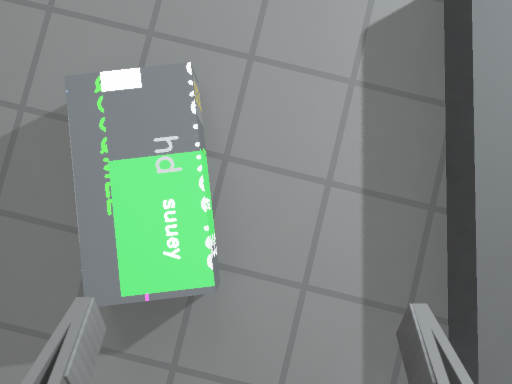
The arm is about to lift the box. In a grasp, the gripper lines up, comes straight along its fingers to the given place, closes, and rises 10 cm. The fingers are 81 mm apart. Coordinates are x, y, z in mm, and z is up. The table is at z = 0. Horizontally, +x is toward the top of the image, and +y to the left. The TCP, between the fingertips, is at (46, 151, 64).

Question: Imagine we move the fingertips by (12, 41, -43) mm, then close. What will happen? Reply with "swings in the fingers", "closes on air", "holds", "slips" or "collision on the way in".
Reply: holds

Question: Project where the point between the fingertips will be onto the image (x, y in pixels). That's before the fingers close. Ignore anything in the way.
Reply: (142, 257)

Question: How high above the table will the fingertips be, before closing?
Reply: 22 mm

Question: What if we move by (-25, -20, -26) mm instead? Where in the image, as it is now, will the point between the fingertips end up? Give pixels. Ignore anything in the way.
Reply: (311, 373)

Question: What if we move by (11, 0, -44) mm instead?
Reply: (252, 258)

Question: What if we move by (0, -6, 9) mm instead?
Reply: (276, 324)

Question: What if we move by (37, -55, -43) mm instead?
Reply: (398, 188)

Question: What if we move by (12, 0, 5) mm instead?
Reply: (251, 275)

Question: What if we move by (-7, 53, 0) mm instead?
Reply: (52, 343)
